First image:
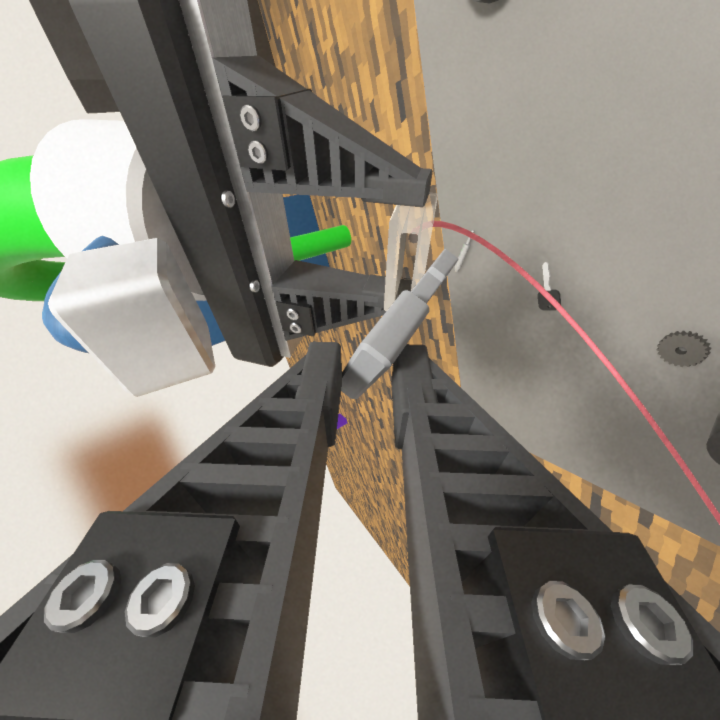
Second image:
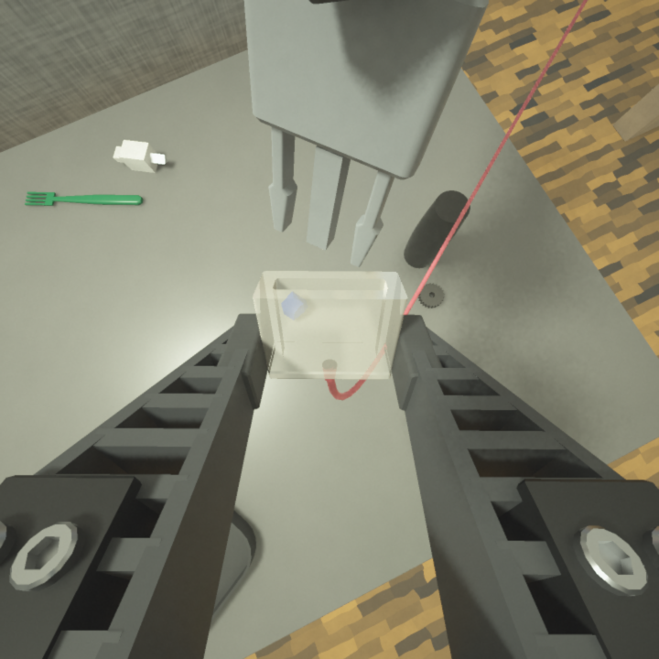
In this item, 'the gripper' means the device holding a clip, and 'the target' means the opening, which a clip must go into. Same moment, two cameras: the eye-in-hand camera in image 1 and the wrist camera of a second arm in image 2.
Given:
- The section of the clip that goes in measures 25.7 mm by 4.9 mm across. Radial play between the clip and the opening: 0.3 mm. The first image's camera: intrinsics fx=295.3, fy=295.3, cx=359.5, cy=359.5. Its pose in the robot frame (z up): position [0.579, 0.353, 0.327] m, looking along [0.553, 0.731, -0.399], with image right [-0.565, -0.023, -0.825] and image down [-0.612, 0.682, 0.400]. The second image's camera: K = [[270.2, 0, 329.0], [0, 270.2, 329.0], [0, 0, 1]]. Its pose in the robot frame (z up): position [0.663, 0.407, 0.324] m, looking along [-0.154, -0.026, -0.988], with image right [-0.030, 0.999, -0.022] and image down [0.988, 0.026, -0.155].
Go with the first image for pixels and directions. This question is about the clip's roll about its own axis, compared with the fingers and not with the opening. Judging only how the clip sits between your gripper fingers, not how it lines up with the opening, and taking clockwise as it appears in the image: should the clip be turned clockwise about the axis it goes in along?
No
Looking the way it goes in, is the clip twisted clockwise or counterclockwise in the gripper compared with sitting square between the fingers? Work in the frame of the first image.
It's twisted clockwise in the gripper.
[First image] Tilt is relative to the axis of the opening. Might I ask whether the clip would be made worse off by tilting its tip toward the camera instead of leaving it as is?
Yes
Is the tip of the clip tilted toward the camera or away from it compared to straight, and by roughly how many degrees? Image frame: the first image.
Toward the camera, 10°
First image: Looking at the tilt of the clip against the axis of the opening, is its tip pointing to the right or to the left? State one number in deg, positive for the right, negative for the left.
+20
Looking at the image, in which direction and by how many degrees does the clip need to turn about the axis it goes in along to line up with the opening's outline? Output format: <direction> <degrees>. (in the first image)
counterclockwise 23
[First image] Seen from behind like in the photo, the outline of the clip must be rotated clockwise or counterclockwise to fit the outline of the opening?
counterclockwise
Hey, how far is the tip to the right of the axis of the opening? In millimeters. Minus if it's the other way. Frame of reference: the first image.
+9
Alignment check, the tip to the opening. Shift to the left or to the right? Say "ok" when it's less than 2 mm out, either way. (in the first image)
Left
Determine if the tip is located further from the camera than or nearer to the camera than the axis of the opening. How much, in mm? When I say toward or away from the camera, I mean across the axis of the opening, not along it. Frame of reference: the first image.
Nearer, 3 mm
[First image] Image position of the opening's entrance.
x=405, y=272
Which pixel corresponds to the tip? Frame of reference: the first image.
x=431, y=279
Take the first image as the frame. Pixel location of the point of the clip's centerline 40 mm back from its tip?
x=360, y=372
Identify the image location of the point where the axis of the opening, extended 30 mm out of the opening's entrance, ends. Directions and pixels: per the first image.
x=390, y=329
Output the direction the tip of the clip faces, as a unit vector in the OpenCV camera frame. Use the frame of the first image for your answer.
[0.55, -0.70, 0.45]
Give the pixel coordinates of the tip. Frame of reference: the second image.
x=320, y=241
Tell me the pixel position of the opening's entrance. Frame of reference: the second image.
x=330, y=284
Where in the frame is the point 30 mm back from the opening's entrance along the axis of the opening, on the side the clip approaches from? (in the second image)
x=331, y=122
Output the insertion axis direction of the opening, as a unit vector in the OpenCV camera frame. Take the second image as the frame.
[0.00, 0.78, 0.63]
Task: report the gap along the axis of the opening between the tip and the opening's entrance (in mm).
7 mm
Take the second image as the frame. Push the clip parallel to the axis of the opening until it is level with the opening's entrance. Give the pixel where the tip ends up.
x=320, y=266
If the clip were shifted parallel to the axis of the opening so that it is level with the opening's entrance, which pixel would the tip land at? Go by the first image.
x=433, y=268
